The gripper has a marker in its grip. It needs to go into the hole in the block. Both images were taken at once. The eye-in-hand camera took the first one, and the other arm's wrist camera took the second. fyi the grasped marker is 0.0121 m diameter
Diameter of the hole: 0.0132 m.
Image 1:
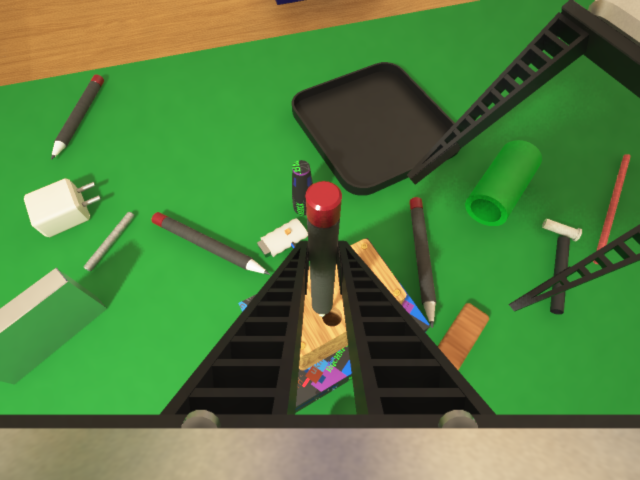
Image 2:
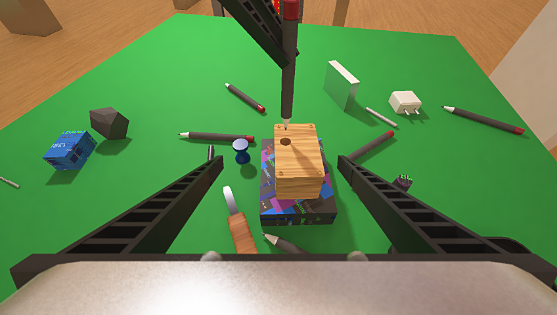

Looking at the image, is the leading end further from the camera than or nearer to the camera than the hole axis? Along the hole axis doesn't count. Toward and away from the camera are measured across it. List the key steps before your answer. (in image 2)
Image 2: leading end at [285, 129], hole at [285, 141]
Image 1: leading end at [322, 316], hole at [332, 316]
Let g be the gap along the axis, d the offset away from image 2's camera, and s the offset to the right in image 2
s ≈ -0.4 mm
In image 2 it looks 13.3 mm out along the axis: 0.7 g + 0.71 d = 13.3
In image 1 it looks -6.2 mm across the axis (right is positive): -0.86 d - 0.5 s = -6.2
Solving: g = 11.5 mm, d = 7.4 mm
So: further
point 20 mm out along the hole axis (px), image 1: [332, 306]
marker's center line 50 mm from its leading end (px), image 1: [322, 284]
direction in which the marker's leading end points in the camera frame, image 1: [0.00, 0.49, 0.87]
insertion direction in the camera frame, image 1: [0.00, 0.49, 0.87]
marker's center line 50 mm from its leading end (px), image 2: [287, 92]
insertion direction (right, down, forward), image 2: [-0.01, 0.65, 0.76]
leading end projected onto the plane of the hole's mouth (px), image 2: [285, 137]
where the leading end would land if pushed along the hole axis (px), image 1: [321, 321]

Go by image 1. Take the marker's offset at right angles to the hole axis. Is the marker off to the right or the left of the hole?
It's off to the left.
